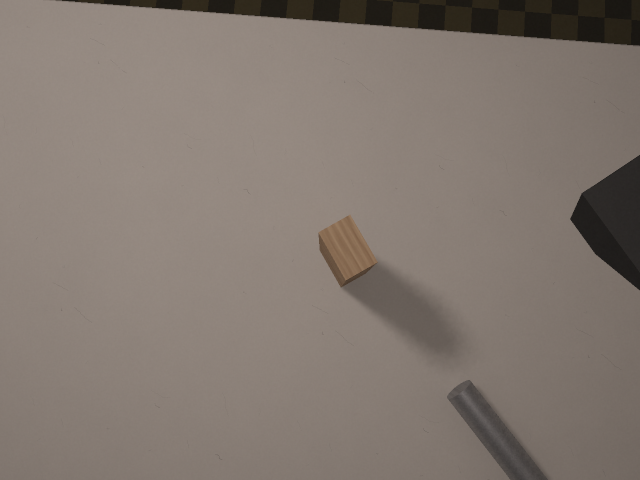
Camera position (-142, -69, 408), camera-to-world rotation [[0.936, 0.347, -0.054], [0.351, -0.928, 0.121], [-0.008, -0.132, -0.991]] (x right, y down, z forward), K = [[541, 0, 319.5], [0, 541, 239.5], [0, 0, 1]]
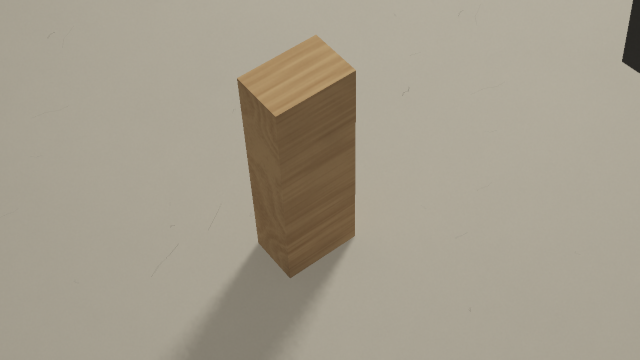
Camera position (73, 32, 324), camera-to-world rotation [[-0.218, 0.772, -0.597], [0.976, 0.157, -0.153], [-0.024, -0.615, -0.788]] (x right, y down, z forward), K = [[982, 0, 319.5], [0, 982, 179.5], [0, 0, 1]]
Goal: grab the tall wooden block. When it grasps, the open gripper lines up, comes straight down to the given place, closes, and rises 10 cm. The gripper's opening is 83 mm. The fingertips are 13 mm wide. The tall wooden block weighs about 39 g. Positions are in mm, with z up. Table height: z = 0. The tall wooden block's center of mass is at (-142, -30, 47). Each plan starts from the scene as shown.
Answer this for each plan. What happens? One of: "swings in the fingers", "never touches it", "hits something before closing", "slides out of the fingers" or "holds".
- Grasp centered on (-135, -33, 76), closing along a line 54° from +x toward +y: holds
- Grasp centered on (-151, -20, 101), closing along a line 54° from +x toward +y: never touches it
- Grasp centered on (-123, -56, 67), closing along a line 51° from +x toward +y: never touches it
